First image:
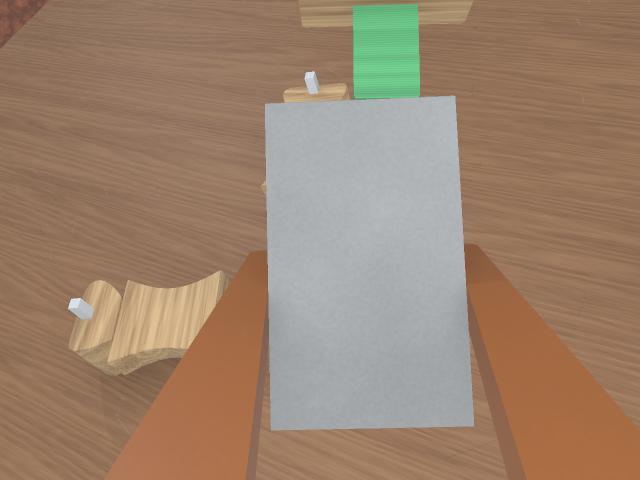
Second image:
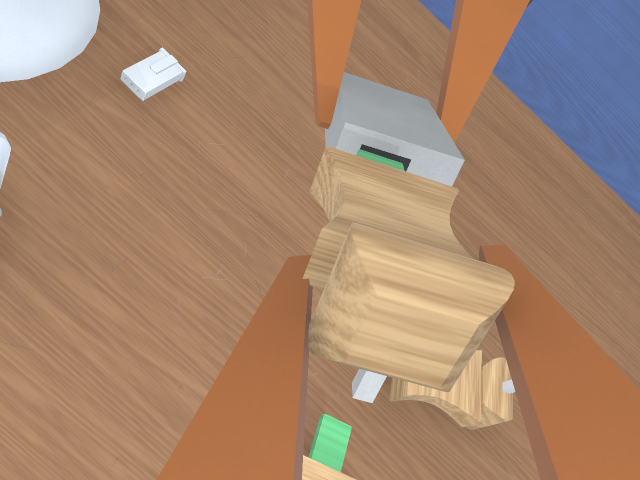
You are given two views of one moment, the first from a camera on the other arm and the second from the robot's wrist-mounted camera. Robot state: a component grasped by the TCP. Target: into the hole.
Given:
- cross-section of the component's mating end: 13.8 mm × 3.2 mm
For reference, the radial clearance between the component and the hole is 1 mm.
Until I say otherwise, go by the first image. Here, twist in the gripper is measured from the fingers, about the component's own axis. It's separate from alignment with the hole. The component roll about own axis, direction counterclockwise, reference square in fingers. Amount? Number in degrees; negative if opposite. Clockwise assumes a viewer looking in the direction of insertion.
-24

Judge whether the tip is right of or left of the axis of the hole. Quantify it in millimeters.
2 mm right

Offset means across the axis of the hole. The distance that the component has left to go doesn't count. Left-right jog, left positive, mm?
2 mm

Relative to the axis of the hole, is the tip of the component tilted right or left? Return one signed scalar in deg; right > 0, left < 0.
-1
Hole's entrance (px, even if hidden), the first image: (378, 110)
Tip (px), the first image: (386, 100)
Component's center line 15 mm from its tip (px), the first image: (385, 33)
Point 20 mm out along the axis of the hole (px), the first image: (374, 20)
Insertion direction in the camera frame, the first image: [0.03, 0.99, -0.11]
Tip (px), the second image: (378, 160)
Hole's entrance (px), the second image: (383, 159)
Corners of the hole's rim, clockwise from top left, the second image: (361, 144), (411, 159), (404, 174), (355, 159)
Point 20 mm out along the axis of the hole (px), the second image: (391, 187)
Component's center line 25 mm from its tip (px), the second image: (385, 198)
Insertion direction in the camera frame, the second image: [0.00, -0.50, 0.87]
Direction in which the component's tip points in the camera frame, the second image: [0.03, -0.51, 0.86]
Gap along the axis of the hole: 2 mm
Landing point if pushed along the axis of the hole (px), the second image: (377, 157)
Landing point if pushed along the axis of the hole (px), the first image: (386, 110)

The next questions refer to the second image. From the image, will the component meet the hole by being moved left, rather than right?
No
